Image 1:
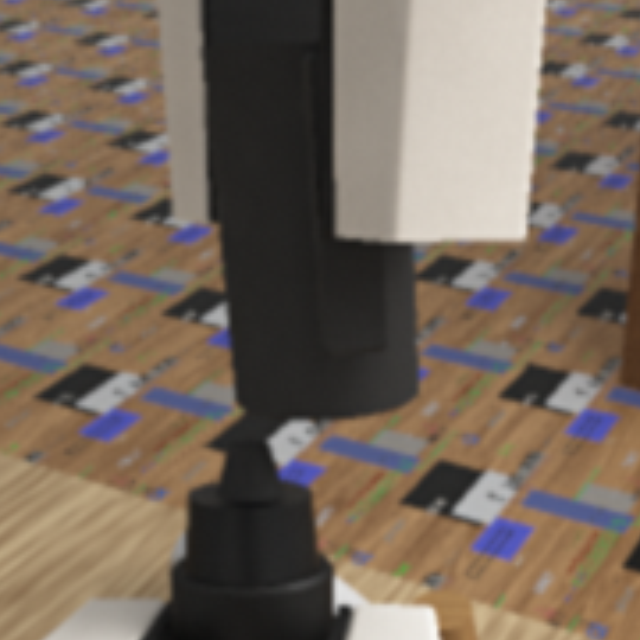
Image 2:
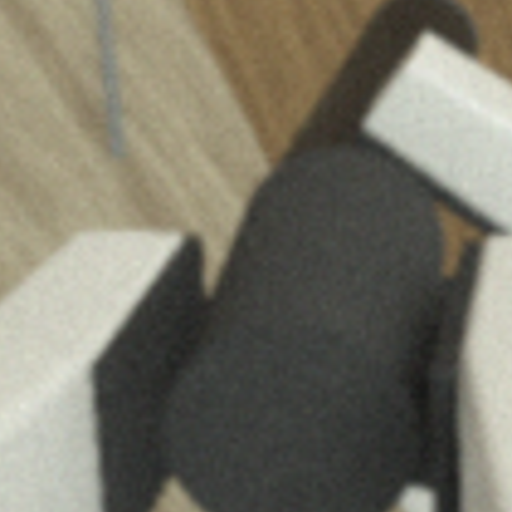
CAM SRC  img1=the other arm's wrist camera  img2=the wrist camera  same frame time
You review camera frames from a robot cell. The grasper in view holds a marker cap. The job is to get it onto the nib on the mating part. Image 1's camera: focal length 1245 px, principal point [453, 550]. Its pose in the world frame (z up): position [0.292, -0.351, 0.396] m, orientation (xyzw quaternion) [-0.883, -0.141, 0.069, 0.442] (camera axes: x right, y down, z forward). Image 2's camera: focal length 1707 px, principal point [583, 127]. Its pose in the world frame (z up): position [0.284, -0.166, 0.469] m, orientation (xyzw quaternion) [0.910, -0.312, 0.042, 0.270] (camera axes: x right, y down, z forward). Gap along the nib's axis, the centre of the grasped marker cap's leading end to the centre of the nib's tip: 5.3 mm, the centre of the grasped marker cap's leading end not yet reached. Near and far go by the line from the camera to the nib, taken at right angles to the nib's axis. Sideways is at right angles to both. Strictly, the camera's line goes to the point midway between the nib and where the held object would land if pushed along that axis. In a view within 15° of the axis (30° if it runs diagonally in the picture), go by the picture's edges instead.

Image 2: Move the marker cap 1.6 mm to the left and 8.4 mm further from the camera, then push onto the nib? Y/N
No. Swing the marker cap's rear end 4° to the left and 4° nearer to the camera, pivoting on its leading end. Then make that move, and guide it straight on.
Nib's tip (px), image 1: [249, 444]
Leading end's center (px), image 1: [328, 396]
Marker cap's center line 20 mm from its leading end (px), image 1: [315, 203]
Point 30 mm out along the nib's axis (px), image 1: [240, 151]
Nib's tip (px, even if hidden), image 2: [302, 291]
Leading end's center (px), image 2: [343, 243]
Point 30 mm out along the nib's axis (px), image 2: [238, 424]
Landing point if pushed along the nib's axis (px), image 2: [351, 224]
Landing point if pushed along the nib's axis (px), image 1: [328, 445]
